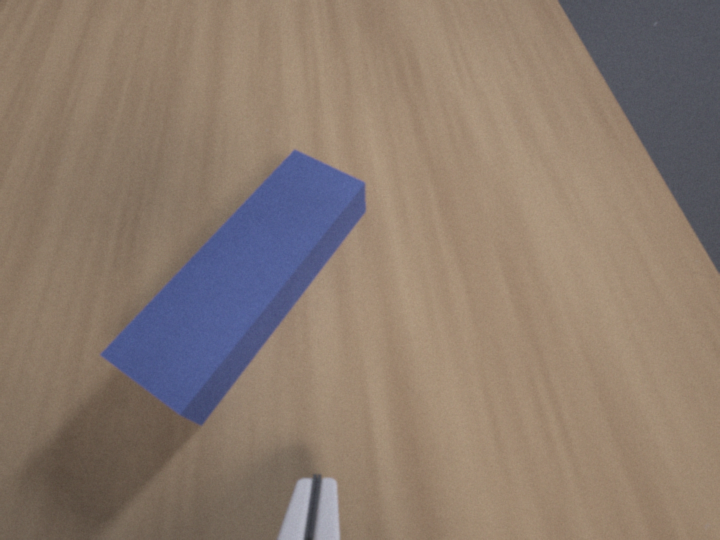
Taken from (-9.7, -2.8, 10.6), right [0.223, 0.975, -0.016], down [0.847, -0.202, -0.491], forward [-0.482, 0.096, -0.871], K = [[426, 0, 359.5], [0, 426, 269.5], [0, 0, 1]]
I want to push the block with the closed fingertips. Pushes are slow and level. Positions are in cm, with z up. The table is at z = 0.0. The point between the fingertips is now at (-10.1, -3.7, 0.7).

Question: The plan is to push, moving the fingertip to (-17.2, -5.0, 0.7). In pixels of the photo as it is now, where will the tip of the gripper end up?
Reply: (229, 231)

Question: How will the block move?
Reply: It slides, and turns clockwise by about 30° (seen from above).
